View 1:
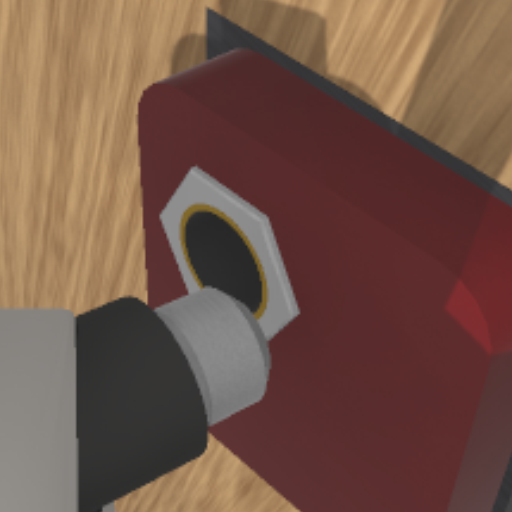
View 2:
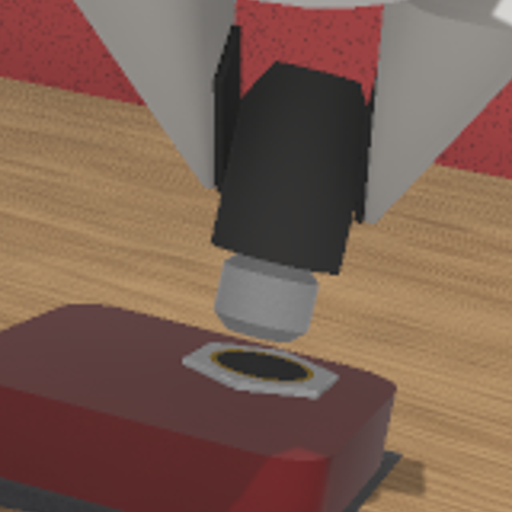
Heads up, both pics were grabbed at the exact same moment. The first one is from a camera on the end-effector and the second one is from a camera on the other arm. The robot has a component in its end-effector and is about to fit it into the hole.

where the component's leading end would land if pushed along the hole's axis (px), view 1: [294, 307]
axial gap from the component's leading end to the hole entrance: 9.8 mm
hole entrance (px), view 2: [262, 365]
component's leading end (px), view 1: [244, 338]
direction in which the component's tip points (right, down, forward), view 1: [0.77, -0.40, 0.50]

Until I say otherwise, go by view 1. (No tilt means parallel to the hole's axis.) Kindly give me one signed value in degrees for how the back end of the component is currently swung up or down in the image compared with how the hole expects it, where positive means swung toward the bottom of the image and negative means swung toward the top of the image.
-7°

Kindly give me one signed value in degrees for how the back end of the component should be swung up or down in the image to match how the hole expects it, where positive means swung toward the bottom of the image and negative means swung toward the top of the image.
+7°
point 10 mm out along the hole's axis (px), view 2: [271, 315]

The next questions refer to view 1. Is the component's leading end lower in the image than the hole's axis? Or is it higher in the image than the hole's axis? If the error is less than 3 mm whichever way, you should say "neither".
lower

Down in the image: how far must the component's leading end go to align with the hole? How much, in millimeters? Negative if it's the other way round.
-11.0
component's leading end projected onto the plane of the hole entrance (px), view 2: [248, 385]
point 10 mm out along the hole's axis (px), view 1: [172, 293]

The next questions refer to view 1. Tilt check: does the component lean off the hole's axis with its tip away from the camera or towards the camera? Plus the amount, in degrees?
towards, 4 degrees

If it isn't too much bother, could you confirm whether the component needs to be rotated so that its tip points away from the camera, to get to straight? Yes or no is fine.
Yes
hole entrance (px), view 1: [222, 264]
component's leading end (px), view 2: [257, 334]
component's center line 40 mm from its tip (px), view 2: [308, 114]

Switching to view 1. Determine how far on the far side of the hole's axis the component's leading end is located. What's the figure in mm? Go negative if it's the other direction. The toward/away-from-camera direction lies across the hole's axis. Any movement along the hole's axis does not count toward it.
-11.2

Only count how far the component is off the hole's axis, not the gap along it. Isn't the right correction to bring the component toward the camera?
No

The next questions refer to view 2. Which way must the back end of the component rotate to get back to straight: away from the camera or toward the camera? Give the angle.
Toward the camera, 7°

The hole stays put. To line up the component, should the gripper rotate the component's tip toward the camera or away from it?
Rotate the tip 7° away from the camera.
